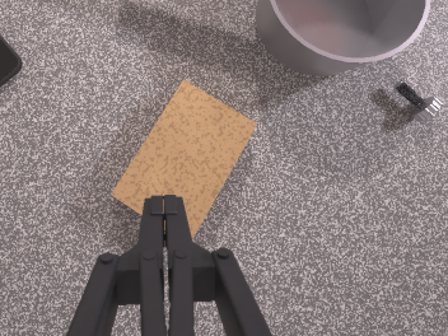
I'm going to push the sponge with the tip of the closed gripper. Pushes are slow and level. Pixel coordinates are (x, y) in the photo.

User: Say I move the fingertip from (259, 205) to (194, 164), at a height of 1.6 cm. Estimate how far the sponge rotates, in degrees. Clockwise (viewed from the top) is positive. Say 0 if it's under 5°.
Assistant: 0
